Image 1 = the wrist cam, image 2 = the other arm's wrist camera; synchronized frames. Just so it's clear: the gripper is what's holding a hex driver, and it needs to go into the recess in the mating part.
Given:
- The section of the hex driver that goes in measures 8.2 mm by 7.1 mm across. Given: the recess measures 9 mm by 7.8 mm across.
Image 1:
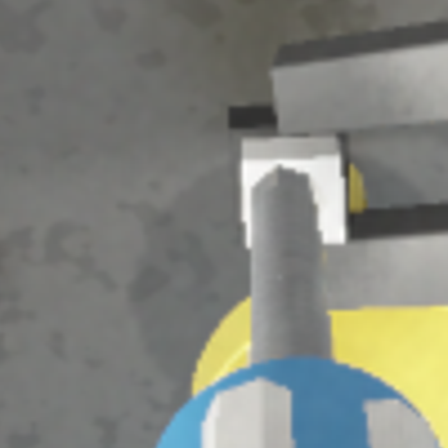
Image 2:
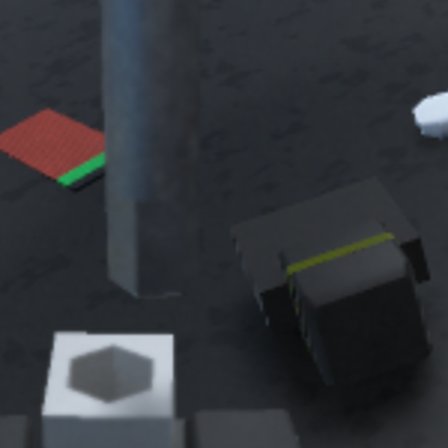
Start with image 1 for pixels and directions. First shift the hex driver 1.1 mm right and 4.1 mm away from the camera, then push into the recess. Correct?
Not yet. Turn the hex driver 20° counterclockwise, as seen from its rear end. Then make that move, and slide it straight in.
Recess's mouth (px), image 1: (293, 202)
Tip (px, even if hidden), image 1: (284, 193)
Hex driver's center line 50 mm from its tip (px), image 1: (291, 339)
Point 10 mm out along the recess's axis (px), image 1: (296, 226)
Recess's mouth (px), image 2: (110, 373)
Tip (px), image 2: (154, 279)
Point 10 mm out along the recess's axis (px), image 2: (107, 280)
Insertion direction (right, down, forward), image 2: [0.02, 0.91, 0.41]
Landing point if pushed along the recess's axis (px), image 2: (155, 365)
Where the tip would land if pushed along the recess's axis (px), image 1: (281, 172)
